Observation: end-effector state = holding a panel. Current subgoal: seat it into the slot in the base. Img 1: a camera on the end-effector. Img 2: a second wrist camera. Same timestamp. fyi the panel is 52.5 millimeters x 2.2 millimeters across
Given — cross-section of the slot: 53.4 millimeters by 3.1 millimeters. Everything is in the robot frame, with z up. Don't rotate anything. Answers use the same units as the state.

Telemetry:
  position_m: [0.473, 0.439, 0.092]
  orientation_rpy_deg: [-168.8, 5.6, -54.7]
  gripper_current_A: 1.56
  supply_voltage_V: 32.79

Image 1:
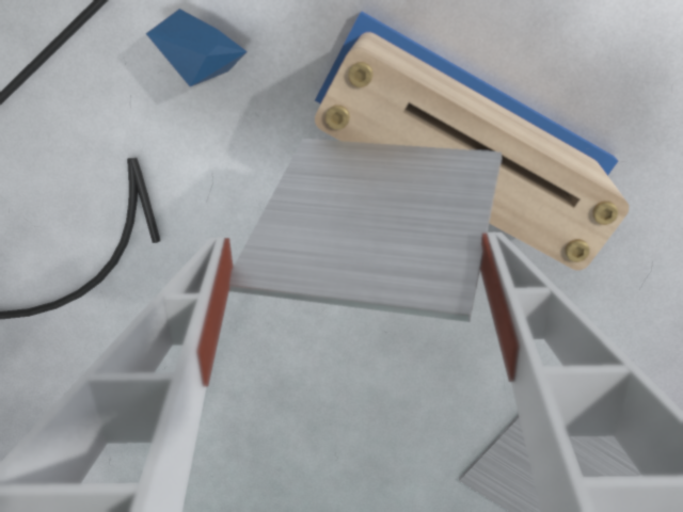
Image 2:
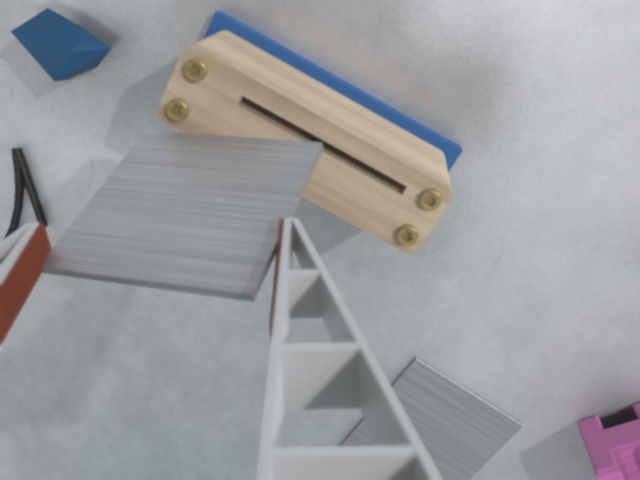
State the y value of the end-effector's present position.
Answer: 0.439 m
